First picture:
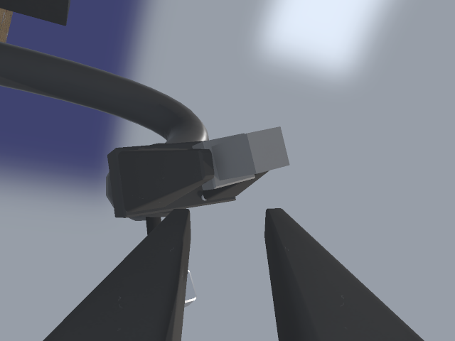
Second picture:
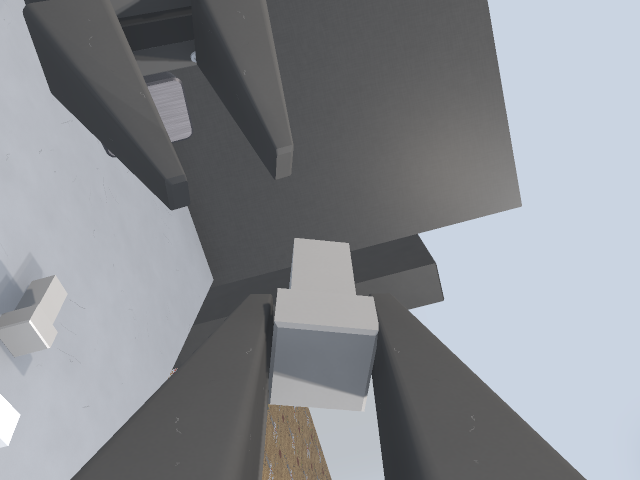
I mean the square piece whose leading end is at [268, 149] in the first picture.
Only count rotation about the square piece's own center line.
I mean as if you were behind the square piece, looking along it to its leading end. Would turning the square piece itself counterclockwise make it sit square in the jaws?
Yes
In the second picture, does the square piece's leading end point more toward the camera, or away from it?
Away
